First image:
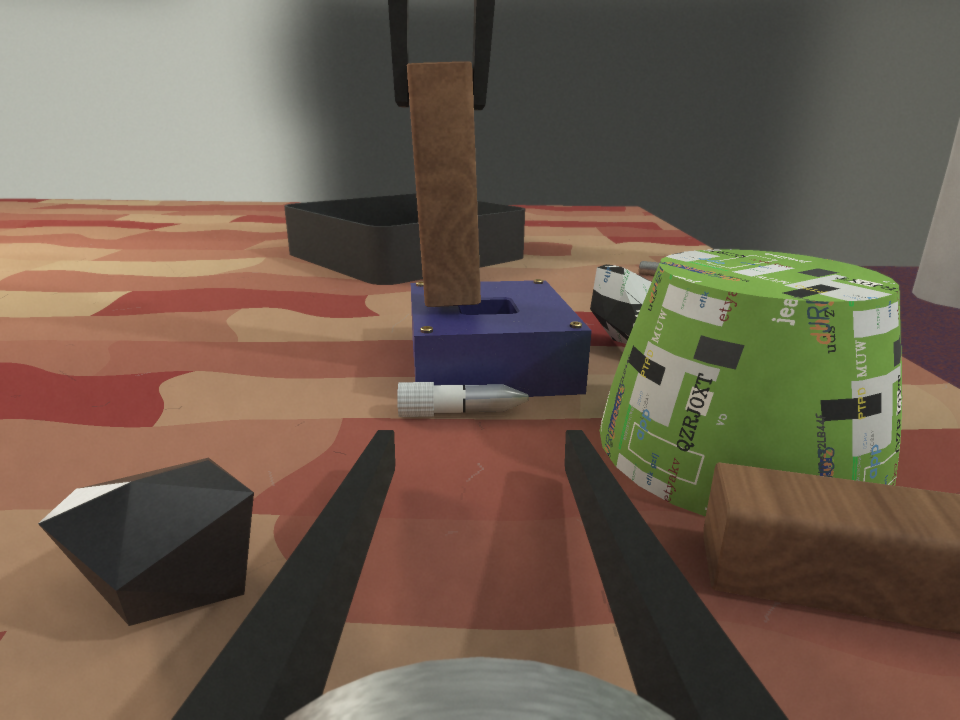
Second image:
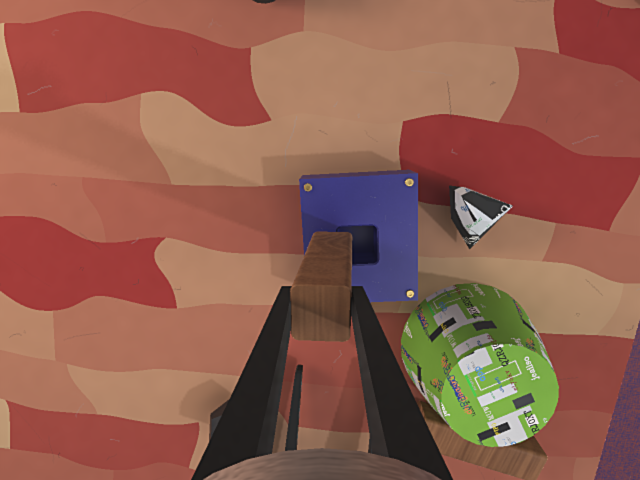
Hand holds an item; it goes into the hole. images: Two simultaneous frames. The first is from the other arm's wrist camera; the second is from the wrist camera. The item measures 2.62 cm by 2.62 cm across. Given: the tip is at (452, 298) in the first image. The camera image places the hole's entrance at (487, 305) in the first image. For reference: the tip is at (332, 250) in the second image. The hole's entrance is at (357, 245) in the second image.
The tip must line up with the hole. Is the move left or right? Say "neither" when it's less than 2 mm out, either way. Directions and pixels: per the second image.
Right

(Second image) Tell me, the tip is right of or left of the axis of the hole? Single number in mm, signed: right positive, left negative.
-17.0

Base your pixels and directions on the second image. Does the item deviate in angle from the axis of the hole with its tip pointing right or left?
Right

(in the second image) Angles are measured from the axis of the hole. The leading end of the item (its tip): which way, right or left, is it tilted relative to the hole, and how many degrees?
Right, 3°

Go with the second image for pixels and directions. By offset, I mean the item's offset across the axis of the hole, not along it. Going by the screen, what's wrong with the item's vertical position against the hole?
It's low

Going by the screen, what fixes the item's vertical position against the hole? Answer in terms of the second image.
Bring it higher

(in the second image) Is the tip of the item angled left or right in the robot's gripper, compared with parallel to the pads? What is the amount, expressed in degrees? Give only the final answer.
Right, 4°

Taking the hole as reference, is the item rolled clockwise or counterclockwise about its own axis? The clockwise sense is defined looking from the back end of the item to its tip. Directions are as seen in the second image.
Clockwise

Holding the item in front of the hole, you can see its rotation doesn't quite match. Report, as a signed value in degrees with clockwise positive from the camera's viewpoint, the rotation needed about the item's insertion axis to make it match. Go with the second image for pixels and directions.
-3 degrees
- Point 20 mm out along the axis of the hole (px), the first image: (487, 265)
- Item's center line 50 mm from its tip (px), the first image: (446, 191)
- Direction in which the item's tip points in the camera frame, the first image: [0.04, 0.92, 0.39]
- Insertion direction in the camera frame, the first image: [-0.01, 0.93, 0.38]
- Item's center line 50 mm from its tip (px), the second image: (327, 275)
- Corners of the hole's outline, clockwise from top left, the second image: (337, 227), (377, 225), (378, 263), (338, 265)
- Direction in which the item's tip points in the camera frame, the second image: [0.07, -0.24, 0.97]
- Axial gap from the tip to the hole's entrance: 4.6 mm
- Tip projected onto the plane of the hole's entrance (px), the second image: (332, 249)
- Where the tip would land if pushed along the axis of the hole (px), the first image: (452, 307)
